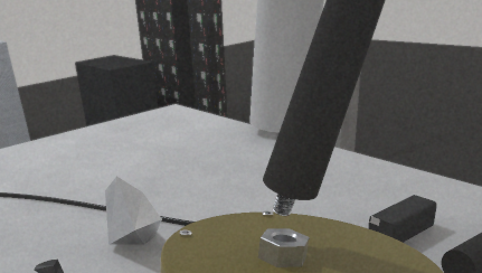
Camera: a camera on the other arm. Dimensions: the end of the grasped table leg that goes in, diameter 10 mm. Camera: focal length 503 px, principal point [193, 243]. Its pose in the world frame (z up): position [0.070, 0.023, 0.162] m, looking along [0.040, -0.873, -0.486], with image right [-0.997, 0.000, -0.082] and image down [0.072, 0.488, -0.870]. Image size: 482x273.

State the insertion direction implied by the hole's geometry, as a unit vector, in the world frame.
[0.14, 0.11, -0.98]

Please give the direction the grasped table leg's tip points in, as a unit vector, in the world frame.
[0.29, -0.07, -0.96]

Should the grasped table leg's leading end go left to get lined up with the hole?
no

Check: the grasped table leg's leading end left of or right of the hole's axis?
left

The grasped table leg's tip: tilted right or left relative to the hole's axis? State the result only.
left

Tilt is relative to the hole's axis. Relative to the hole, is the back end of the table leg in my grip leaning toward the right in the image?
Yes

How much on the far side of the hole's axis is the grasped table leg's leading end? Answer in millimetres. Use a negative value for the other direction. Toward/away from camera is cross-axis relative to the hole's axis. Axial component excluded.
21.3

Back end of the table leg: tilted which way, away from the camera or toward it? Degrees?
Toward the camera, 8°
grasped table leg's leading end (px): [281, 211]
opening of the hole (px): [285, 236]
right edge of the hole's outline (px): [297, 238]
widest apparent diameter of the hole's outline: 24 px
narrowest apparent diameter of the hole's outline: 9 px
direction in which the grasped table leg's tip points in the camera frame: [-0.21, 0.82, 0.54]
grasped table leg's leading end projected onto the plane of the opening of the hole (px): [279, 221]
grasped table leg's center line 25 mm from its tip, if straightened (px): [287, 164]
